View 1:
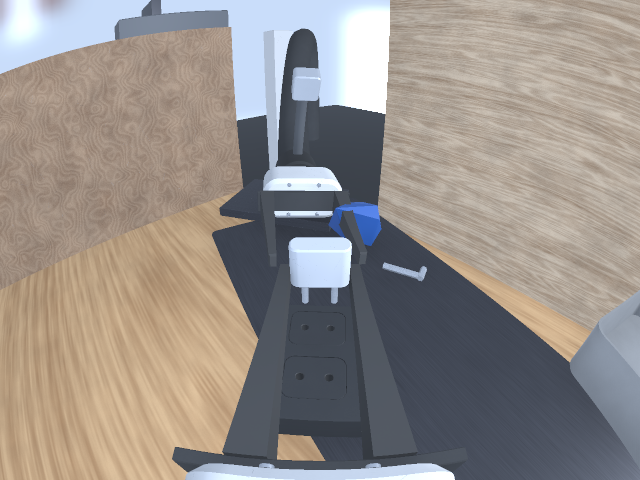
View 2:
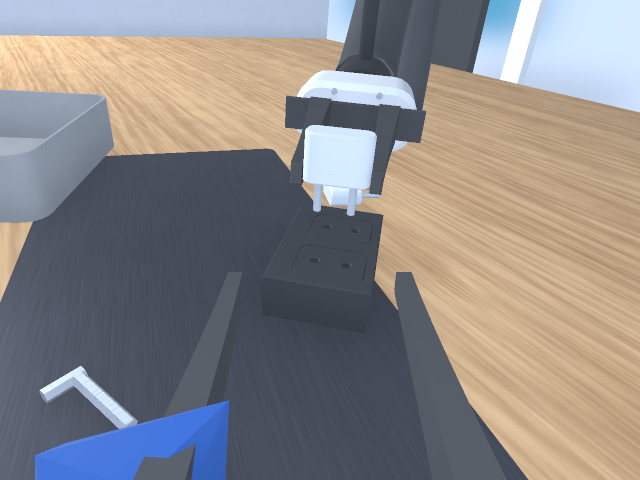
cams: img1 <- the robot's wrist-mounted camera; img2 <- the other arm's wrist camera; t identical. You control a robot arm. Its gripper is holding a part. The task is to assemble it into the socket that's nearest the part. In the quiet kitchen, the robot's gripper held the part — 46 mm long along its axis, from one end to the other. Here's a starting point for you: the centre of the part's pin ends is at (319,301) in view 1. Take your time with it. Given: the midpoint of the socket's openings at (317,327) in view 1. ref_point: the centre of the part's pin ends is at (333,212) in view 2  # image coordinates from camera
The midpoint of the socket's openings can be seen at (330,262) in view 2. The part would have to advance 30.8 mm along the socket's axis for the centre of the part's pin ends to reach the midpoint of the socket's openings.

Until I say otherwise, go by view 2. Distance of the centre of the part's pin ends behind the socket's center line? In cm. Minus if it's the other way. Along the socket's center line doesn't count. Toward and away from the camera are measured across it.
+0.4

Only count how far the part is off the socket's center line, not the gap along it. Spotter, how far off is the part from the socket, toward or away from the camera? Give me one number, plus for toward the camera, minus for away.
-4 mm

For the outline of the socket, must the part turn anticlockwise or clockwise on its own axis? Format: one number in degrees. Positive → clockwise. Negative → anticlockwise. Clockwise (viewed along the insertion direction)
+3

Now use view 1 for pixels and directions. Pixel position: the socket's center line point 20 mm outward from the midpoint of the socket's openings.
(317,308)

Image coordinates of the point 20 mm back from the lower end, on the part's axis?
(319,278)

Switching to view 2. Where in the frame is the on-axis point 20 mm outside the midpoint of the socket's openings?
(333,233)

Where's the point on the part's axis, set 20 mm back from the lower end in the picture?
(336,179)

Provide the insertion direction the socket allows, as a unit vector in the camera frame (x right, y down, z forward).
[-0.07, 0.86, 0.50]

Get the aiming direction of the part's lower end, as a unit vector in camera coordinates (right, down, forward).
[-0.07, 0.86, 0.50]

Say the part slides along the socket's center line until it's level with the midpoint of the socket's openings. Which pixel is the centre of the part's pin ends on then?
(328,258)

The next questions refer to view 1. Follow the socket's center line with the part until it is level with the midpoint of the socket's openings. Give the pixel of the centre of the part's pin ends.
(319,331)

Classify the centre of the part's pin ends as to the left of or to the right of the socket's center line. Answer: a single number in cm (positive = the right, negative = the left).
+0.1
